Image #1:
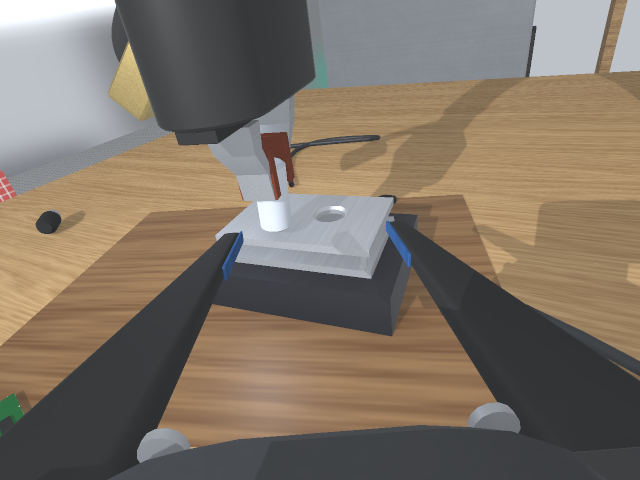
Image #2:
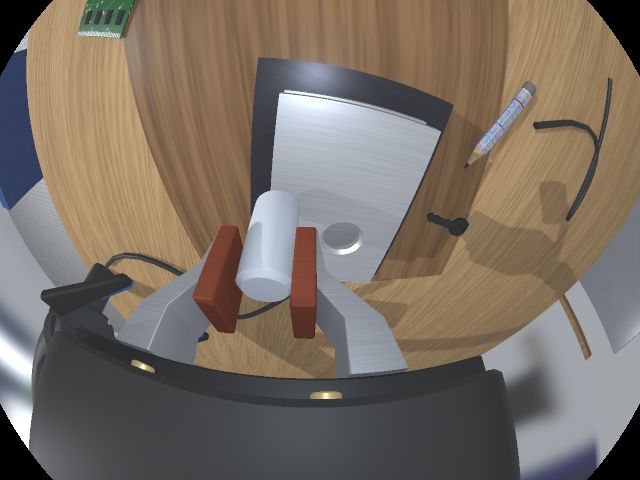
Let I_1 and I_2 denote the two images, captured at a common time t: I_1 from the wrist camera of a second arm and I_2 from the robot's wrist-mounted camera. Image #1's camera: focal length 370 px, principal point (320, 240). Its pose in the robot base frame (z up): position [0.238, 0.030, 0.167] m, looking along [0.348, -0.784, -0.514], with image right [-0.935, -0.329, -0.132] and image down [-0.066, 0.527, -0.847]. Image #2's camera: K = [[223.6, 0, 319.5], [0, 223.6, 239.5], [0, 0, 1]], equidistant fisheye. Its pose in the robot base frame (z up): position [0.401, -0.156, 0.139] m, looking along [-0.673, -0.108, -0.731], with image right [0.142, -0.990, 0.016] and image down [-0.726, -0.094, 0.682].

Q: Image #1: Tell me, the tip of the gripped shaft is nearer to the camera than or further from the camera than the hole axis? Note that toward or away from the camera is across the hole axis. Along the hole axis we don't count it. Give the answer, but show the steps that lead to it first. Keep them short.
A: Image #1: tip at (276, 226), hole at (330, 213)
Image #2: tip at (277, 205), hole at (342, 239)
Let g be the gap along the axis, d the offset away from image #1's camera, and s the offset to the right in image #1
s ≈ -36.0 mm
In image #1 it looks -3.5 mm out along the axis: 0.89 g + 0.45 d + 0.04 s = -3.5
In image #2 it looks -25.7 mm across the axis (right is positive): 0.99 d + 0.15 s = -25.7
Solving: g = 8.1 mm, d = -20.5 mm
Answer: Nearer

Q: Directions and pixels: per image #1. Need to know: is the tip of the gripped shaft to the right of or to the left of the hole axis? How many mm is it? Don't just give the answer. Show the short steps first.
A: Tip at (276, 226), hole at (330, 213)
Gap along the axis ≈ 8.0 mm
Pushed straight in, it lands at (279, 237)
Its miss has a component of 54.3 px to the left
Scale that way ≈ 1.51 px/mm
Offset = 54.3 / 1.51 = 36.0 mm
Answer: Left, 36.0 mm

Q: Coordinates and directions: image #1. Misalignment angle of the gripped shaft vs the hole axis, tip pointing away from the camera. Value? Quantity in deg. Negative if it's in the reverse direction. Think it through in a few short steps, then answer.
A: Tip at (276, 226)
10 mm back along its center line: (274, 212)
If it were straight, that would be at (273, 212)
The difference has a component of 0.1 px nearer to the camera
At about 0.72 px/mm, that's 0.1 / 0.72 = 0.1 mm
Its tail end leans asin(0.1 / 10) = 1° that way, so its tip points further from the camera
Answer: +1

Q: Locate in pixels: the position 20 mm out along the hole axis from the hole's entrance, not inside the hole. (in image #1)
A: (326, 186)

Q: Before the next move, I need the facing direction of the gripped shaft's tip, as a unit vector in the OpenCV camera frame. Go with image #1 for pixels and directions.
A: [0.06, 0.85, 0.52]

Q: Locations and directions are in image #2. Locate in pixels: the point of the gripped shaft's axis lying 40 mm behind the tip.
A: (265, 285)

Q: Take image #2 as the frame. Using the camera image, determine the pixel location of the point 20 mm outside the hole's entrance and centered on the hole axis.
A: (345, 267)

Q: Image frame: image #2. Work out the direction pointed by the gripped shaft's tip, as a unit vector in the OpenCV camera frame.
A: [-0.02, -0.73, 0.68]

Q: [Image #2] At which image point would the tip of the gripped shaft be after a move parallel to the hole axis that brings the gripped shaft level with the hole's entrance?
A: (280, 196)

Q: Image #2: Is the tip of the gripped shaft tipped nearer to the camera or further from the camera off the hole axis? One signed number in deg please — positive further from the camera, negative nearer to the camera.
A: -4

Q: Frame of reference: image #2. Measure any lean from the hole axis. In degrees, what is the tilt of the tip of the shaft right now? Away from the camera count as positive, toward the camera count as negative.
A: -4°
